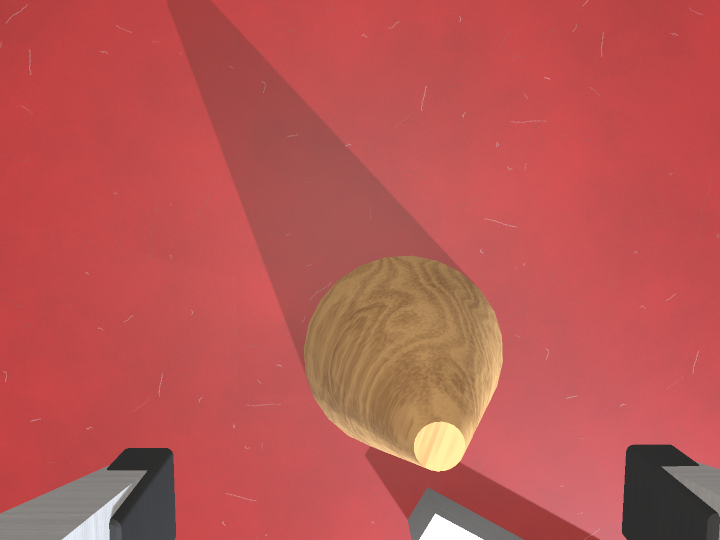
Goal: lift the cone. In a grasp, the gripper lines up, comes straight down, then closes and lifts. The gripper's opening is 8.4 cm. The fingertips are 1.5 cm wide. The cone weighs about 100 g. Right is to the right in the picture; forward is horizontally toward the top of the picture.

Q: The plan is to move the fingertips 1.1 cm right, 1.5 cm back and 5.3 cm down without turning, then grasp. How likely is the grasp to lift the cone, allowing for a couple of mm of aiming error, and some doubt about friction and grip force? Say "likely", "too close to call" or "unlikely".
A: too close to call

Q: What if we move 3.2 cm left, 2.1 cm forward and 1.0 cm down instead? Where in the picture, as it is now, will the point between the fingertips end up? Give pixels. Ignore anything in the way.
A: (235, 370)

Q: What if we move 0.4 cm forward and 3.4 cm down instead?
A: (388, 409)

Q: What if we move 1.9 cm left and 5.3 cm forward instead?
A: (298, 210)

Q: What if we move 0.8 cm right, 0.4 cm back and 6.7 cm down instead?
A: (406, 395)

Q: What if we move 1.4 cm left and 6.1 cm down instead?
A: (335, 389)

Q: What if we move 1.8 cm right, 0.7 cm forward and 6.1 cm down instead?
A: (443, 365)
